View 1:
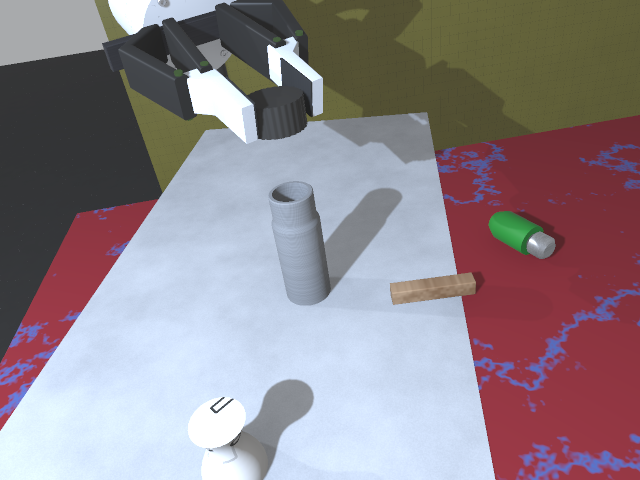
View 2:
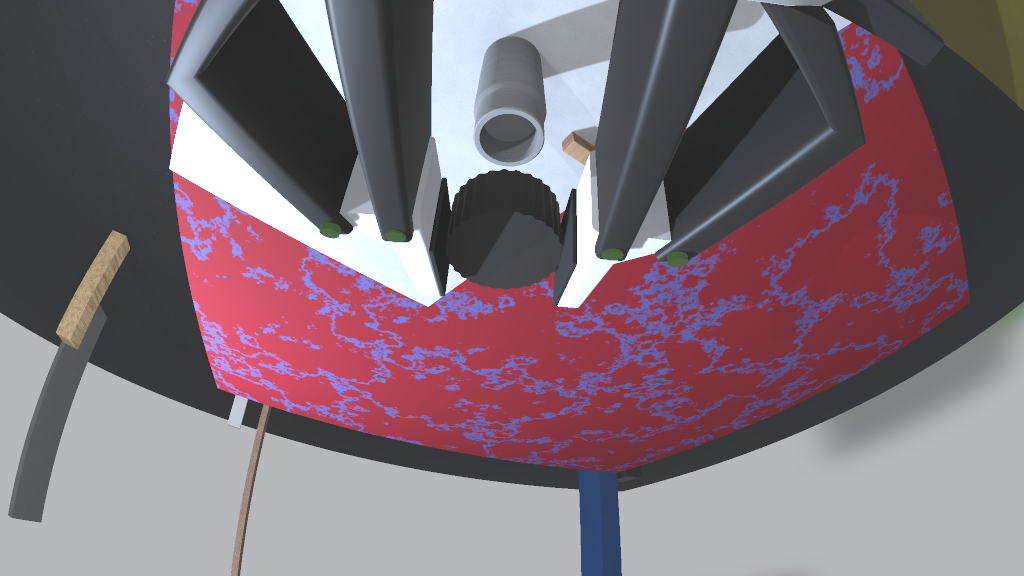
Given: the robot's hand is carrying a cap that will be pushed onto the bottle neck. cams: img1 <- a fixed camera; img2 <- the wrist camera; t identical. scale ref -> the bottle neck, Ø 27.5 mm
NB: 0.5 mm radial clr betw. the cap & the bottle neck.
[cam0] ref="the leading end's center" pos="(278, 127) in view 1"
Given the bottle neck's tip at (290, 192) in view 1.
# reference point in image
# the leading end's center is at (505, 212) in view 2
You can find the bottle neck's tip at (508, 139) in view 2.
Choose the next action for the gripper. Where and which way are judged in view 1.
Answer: It's lined up and straight, so slide it straight on.
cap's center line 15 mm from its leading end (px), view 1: (273, 101)
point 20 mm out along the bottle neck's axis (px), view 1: (284, 162)
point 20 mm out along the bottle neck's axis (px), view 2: (507, 169)
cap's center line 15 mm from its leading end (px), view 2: (504, 247)
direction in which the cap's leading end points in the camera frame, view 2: [0.01, -0.80, 0.60]
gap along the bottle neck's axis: 42 mm
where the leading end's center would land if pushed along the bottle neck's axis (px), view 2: (508, 138)
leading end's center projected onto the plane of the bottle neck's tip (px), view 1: (290, 192)

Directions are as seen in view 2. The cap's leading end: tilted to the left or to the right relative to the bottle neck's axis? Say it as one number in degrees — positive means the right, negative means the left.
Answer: 0
